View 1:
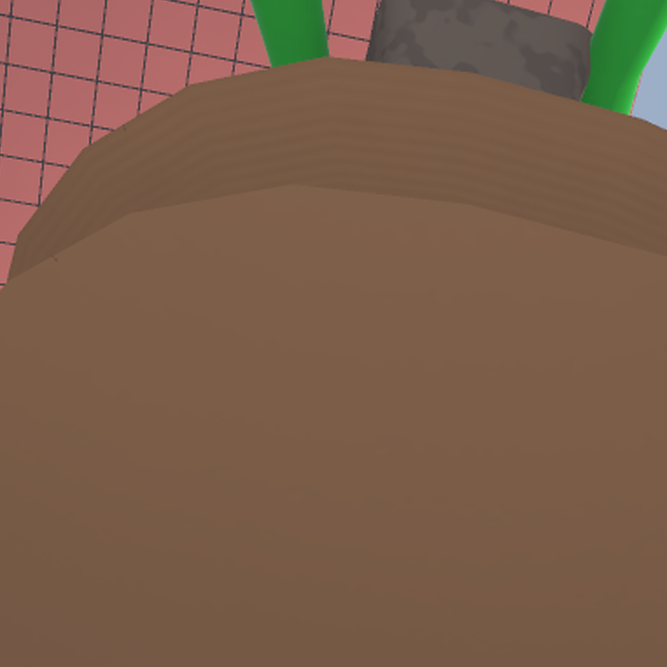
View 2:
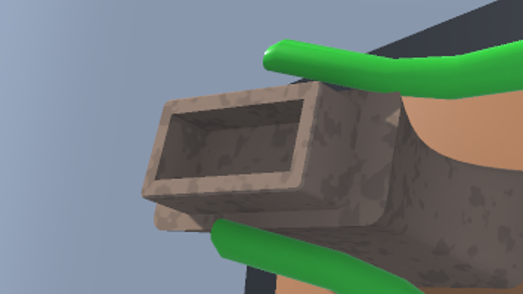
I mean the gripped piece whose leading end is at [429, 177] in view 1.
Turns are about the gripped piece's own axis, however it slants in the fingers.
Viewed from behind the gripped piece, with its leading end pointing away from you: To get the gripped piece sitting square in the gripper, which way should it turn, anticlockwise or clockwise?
anticlockwise
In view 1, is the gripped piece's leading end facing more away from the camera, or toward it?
away
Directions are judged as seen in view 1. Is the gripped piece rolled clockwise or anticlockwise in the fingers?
clockwise
